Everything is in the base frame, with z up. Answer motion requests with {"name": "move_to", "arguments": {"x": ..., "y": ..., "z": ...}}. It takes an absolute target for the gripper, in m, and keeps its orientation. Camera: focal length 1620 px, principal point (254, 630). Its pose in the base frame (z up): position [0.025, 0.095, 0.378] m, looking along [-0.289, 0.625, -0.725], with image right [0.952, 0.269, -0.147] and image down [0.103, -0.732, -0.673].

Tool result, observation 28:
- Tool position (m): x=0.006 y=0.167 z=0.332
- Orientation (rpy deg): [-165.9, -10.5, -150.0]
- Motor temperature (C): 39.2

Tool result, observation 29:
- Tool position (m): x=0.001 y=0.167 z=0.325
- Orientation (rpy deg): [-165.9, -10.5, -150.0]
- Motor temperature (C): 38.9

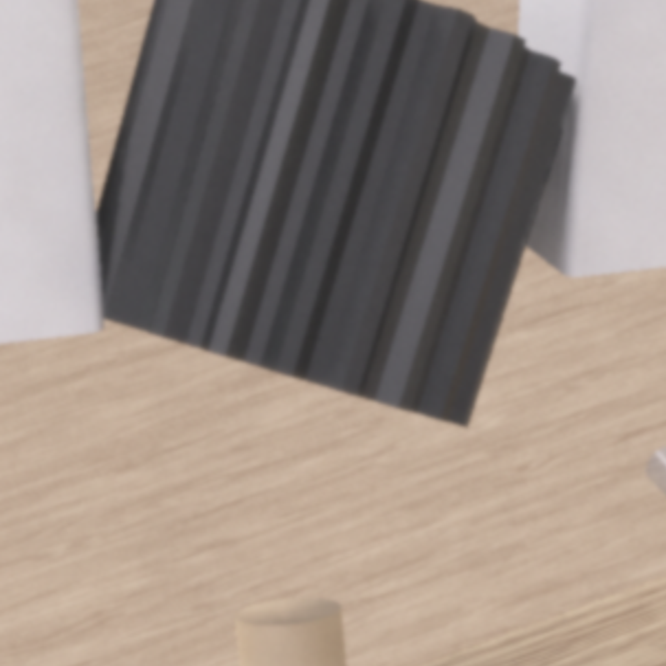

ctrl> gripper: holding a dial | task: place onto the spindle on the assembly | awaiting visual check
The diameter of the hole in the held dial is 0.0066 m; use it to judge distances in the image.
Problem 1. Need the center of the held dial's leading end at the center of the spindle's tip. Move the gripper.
{"name": "move_to", "arguments": {"x": 0.002, "y": 0.160, "z": 0.312}}

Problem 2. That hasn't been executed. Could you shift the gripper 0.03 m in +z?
{"name": "move_to", "arguments": {"x": 0.001, "y": 0.167, "z": 0.355}}
